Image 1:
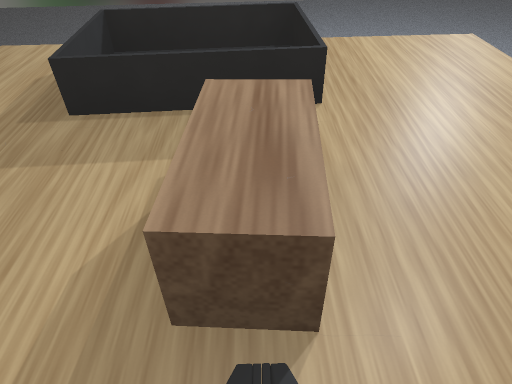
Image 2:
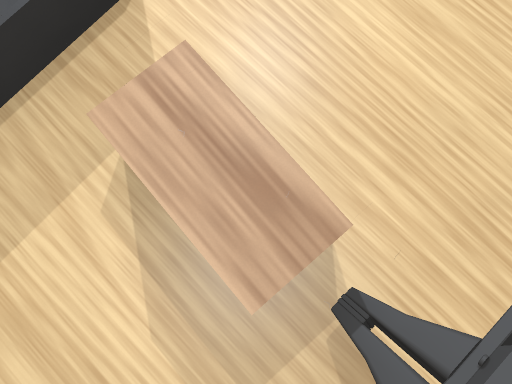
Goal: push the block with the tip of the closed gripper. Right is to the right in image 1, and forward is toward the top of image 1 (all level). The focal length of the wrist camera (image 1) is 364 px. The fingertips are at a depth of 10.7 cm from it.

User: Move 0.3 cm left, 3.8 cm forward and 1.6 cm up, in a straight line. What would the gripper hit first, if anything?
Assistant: The block

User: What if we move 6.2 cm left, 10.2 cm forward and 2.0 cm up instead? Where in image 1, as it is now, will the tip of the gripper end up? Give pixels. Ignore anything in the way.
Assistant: (129, 143)

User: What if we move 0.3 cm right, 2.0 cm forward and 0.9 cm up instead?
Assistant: (269, 307)

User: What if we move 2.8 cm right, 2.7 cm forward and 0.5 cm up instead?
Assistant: (343, 295)

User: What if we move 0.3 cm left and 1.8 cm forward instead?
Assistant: (252, 326)

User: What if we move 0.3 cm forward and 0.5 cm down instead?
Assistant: (261, 379)
